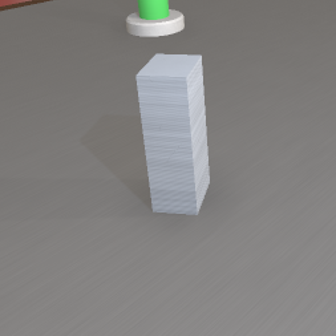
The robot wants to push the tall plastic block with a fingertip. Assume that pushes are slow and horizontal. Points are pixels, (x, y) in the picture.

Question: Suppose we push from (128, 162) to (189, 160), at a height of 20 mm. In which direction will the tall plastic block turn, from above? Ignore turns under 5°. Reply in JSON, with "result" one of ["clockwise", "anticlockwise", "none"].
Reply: {"result": "clockwise"}
